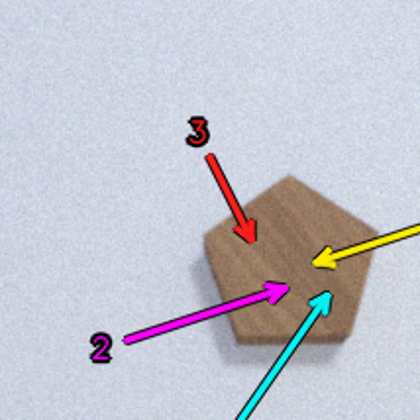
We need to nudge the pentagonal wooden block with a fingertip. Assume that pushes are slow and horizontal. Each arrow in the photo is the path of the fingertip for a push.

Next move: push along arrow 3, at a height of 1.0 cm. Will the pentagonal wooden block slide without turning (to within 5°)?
No.
